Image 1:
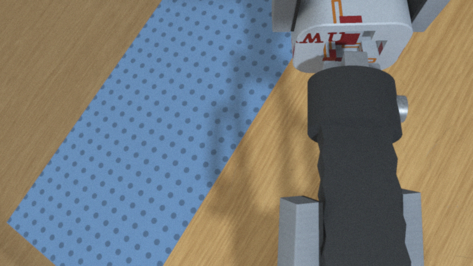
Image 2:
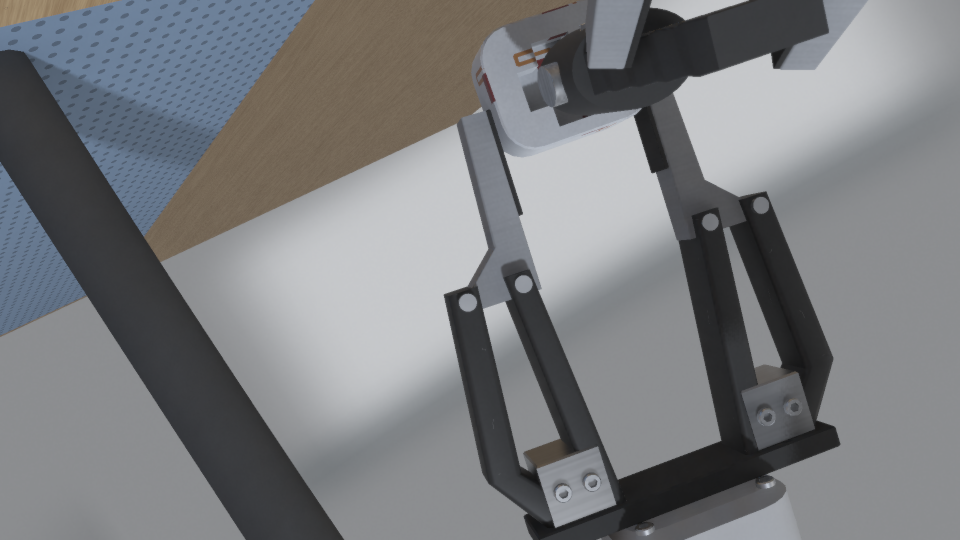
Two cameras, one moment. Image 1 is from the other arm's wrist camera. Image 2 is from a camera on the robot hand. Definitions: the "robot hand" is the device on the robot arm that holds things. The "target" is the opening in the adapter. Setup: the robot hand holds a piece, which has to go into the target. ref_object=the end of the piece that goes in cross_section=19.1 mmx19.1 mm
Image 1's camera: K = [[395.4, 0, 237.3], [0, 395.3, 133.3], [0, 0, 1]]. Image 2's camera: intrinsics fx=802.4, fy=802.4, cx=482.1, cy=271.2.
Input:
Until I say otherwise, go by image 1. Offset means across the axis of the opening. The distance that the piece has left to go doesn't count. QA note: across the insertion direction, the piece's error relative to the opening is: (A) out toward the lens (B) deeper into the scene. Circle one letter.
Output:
A

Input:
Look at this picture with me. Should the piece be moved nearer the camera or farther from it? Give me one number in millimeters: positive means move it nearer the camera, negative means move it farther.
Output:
-1.9 mm

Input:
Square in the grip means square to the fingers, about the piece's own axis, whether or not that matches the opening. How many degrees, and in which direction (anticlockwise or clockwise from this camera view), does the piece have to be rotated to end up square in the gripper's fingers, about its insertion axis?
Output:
18.5°, clockwise

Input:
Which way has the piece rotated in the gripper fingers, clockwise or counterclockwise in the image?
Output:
Counterclockwise

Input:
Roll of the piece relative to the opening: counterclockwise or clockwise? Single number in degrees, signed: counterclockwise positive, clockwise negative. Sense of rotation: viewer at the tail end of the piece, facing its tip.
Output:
-0.4

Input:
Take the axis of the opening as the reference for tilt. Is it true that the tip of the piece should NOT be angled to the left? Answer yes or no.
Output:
no

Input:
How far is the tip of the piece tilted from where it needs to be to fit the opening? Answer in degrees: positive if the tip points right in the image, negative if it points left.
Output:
+1.9°

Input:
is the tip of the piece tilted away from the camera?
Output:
yes

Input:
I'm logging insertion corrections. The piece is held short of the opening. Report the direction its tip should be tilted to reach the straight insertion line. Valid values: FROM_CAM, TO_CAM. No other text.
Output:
TO_CAM

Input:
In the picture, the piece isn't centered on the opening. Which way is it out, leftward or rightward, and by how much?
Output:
Leftward, 2.1 mm

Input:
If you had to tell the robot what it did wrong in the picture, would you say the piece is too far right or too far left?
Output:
I'd say it's too far left.

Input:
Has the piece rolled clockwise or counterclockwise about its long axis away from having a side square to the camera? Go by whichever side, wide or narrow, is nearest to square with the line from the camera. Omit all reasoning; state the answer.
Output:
Clockwise
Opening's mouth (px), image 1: (353, 49)
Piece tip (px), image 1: (349, 68)
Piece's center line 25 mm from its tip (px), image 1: (353, 128)
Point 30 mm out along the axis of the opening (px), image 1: (362, 124)
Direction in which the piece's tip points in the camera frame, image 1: [0.09, -0.86, 0.50]
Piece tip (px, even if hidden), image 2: (584, 72)
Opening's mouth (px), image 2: (563, 79)
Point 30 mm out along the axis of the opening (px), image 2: (599, 48)
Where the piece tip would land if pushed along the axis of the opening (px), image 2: (574, 80)
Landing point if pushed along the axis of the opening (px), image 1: (346, 47)
